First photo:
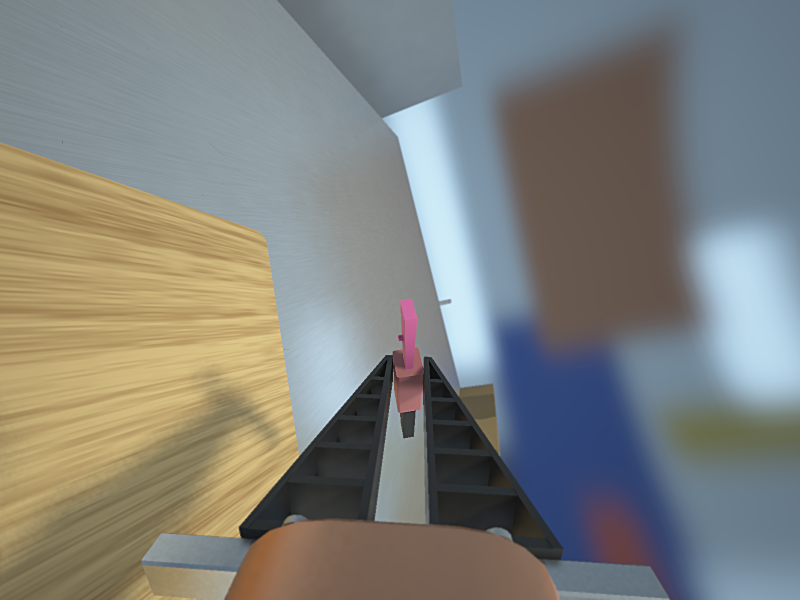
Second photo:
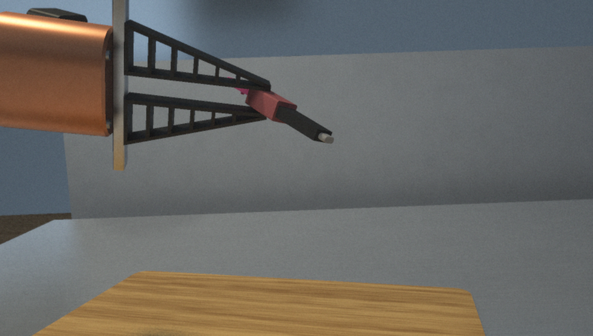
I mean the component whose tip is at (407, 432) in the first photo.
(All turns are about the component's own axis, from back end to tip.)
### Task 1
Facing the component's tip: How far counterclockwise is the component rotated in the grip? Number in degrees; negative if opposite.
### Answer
-13
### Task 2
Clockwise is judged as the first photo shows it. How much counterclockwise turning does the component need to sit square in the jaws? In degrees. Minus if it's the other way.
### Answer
-13
